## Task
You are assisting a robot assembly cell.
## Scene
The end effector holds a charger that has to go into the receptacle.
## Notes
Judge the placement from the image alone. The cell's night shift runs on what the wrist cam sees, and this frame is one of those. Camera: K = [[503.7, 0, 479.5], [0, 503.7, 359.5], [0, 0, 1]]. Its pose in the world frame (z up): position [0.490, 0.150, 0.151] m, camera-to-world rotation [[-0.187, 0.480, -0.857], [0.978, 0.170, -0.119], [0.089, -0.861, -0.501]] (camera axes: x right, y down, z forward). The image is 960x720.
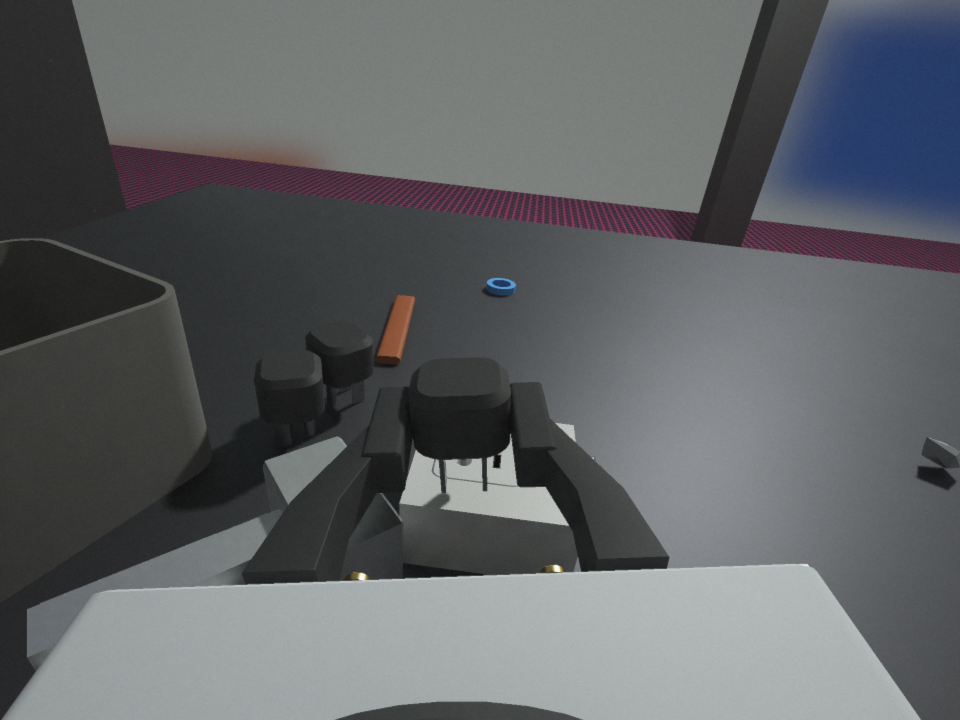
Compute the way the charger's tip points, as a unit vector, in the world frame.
[-0.01, 0.11, -0.99]
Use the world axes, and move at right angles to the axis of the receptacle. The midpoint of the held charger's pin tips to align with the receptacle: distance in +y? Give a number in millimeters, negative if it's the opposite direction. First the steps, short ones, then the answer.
Move right ≈ 4.6 mm, along [-0.13, 0.99, 0.00]
Move away from the camera ≈ 23.0 mm, along [-0.99, -0.13, 0.00]
y: 4.6 × 0.99 + 23.0 × -0.13 = 1.6 mm
So: 1.6
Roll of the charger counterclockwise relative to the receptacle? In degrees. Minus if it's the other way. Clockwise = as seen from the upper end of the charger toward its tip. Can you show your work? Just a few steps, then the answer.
Across its tip, its midline runs from (442, 475) to (486, 473)
Matched to the receptacle, that would run from (442, 473) to (486, 475)
So it's rolled about 6° counterclockwise
So: 6
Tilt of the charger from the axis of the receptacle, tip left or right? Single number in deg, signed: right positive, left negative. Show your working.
Tip at (464, 474)
30 mm back along its center line: (460, 397)
If it were straight, that would be at (472, 398)
The difference has a component of 11.9 px left
At about 3.42 px/mm, that's 11.9 / 3.42 = 3.5 mm
Its upper end leans asin(3.5 / 30) = 7° that way, so its tip points right
So: 7
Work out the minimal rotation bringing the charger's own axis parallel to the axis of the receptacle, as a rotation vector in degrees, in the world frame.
[-7, -1, 0]
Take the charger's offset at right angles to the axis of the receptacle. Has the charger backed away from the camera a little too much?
No
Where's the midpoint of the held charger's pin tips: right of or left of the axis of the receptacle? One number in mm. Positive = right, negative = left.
-4.6
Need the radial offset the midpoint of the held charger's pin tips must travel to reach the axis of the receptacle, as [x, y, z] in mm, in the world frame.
[-23.4, 1.6, 0.0]
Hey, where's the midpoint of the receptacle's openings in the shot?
(480, 449)
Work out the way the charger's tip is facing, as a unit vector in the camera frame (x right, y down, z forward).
[0.03, 0.87, 0.50]
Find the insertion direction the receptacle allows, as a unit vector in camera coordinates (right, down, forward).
[-0.09, 0.86, 0.50]
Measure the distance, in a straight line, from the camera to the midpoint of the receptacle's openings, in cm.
18.9 cm
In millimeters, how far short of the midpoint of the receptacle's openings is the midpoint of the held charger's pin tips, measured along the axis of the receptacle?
8.4 mm
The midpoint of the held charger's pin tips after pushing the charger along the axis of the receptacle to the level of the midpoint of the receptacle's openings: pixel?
(462, 493)
